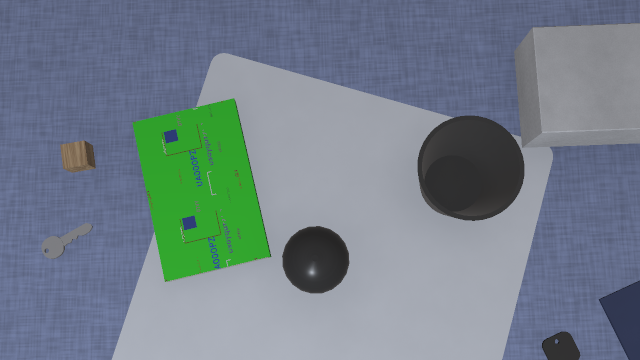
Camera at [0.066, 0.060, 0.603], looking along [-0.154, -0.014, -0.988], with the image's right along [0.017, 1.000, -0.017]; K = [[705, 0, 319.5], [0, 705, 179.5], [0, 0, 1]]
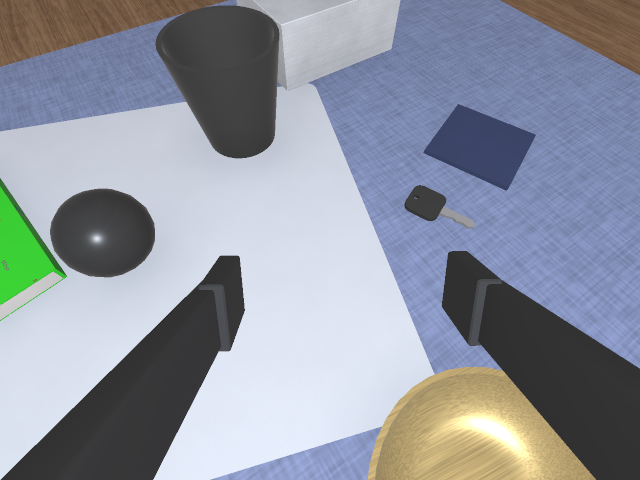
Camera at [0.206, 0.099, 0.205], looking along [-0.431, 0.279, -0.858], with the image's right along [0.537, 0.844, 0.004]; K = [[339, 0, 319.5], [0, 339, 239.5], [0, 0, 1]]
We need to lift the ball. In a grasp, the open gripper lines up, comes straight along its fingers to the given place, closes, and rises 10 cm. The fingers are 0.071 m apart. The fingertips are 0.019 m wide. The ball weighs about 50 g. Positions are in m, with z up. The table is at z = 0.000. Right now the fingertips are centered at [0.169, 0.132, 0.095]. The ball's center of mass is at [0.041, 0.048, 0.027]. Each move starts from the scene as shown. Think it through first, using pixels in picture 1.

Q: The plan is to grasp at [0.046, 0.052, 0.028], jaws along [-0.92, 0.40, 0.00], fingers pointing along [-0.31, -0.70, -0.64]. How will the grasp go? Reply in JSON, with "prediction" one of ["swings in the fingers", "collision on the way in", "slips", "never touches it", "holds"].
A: Open fingertips: [304, 306] and [338, 225]
Their height above the table: 0.028 m
Way in: clear.
The fingers overlap it by 0.022 m from their tips.
Width at the pads: 0.052 m
Once gripped, the pads press on it about 10° from head-on.
Weight: about 50 g
Center of mass: [315, 259]
The pads can hold that.
Answer: {"prediction": "holds"}

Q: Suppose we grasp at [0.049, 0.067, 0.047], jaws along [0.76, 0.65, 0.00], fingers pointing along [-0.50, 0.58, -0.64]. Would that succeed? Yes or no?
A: Open fingertips: [309, 234] and [370, 302]
Their height above the table: 0.047 m
Way in: a finger hits the ball at [294, 247].
Answer: No

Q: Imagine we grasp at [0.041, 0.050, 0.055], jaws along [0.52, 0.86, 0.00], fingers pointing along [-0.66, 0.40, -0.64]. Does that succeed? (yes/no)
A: Open fingertips: [278, 234] and [357, 280]
Their height above the table: 0.055 m
Way in: clear.
The fingers overlap it by 0.007 m from their tips.
They meet a corner or a slope.
That's too steep for friction to hold.
Answer: no

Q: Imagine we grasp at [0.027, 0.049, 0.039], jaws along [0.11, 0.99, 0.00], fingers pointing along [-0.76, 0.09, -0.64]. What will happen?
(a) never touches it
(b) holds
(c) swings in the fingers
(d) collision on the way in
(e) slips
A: Open fingertips: [273, 237] and [361, 246]
Their height above the table: 0.039 m
Way in: clear.
The fingers overlap it by 0.028 m from their tips.
Width at the pads: 0.051 m
Once gripped, the pads press on it about 15° from head-on.
Weight: about 50 g
Center of mass: [315, 259]
The pads can hold that.
Answer: b
